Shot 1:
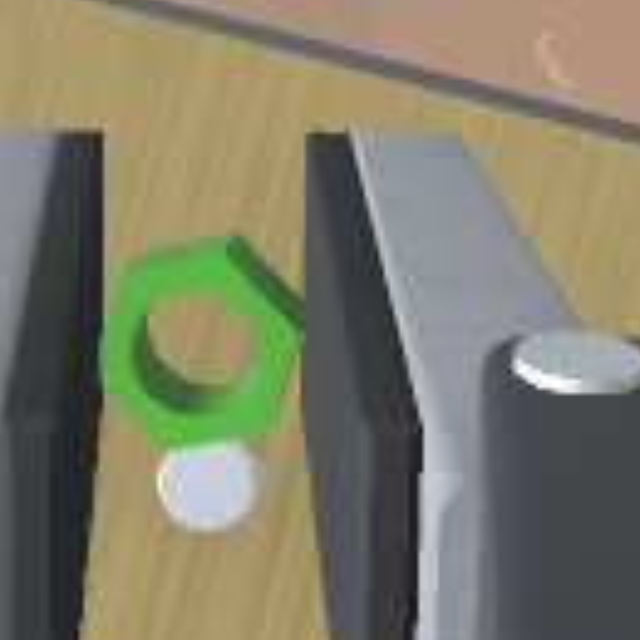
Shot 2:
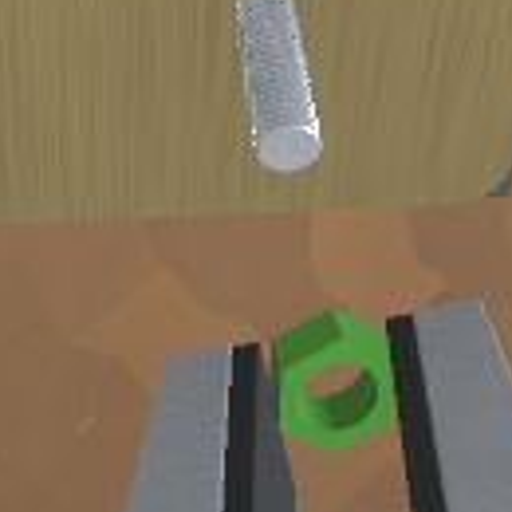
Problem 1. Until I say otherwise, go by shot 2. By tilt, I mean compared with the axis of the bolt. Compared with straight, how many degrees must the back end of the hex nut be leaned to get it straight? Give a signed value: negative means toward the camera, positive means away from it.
+19.7°

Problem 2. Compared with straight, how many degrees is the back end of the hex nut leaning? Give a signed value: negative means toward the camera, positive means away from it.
-19.7°

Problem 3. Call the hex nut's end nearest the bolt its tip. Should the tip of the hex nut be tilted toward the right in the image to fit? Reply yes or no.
yes

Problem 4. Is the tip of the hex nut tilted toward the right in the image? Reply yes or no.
no

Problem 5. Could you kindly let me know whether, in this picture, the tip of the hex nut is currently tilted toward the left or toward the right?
The tip is tilted toward the left.

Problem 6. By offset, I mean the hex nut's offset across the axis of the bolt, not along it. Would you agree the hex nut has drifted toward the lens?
No
